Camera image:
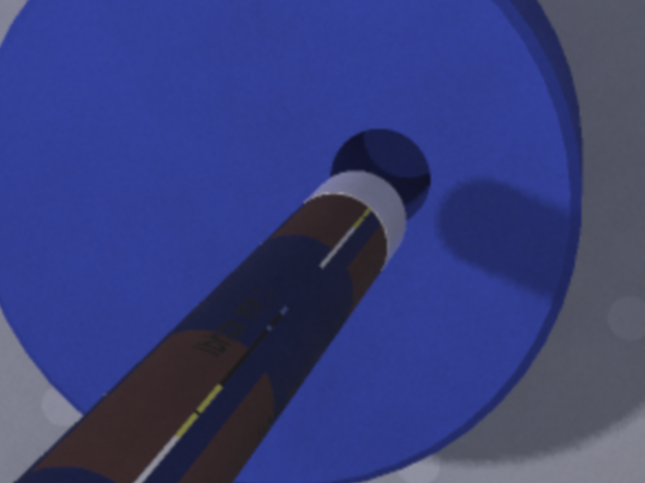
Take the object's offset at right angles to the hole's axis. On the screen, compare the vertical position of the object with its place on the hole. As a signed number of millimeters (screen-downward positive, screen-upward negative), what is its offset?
+1 mm
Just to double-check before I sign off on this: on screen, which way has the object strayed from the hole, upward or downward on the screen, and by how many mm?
Downward, 1 mm
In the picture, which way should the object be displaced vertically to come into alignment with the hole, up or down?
Up
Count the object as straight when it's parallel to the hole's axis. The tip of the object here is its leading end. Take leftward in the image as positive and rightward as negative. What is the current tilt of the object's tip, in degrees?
-4°
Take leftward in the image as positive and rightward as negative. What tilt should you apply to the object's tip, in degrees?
4°
